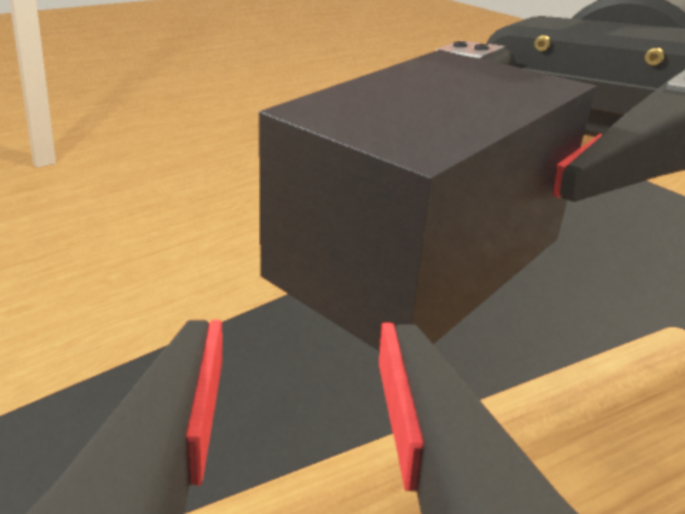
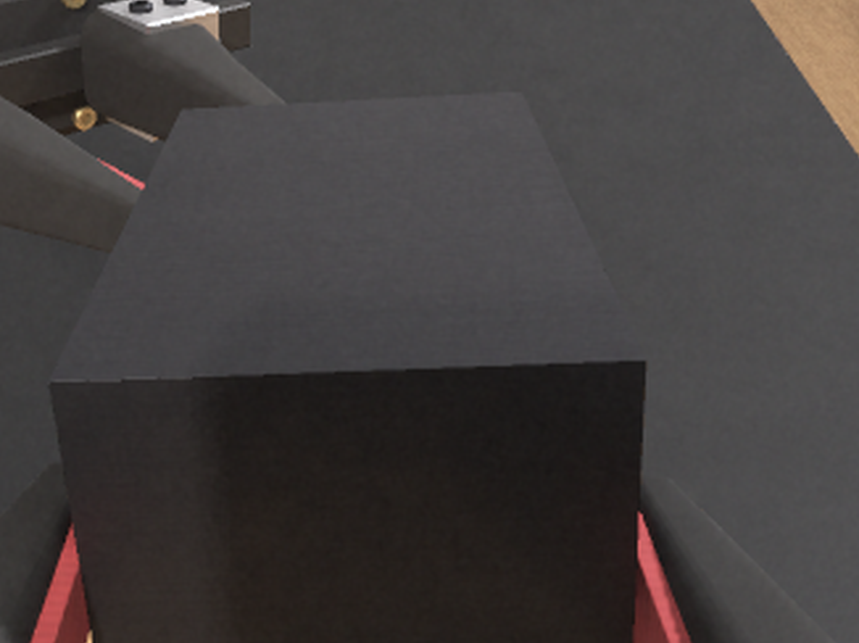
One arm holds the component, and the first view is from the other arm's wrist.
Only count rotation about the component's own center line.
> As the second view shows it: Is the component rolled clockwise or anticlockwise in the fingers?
Anticlockwise
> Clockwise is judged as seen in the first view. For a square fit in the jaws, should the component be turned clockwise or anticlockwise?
Anticlockwise
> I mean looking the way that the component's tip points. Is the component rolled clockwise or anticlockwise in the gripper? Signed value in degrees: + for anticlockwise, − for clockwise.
4
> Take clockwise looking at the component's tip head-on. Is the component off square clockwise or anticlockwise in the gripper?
Clockwise
